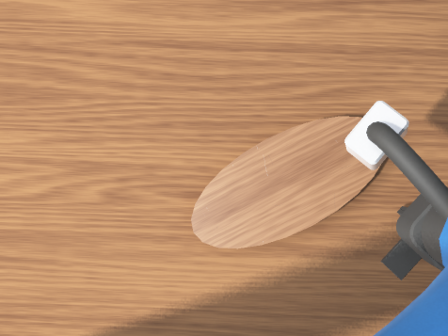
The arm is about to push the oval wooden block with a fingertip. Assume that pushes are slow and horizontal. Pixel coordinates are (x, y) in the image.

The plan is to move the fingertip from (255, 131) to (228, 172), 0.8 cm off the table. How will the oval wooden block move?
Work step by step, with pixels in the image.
In the image, it goes mostly down.
The center of mass is at (289, 181).
The push's line passes left of the center of mass.
Pushing down, left of the center of mass, turns it counterclockwise.
Answer: It slides, and turns counterclockwise by about 10° (seen from above).
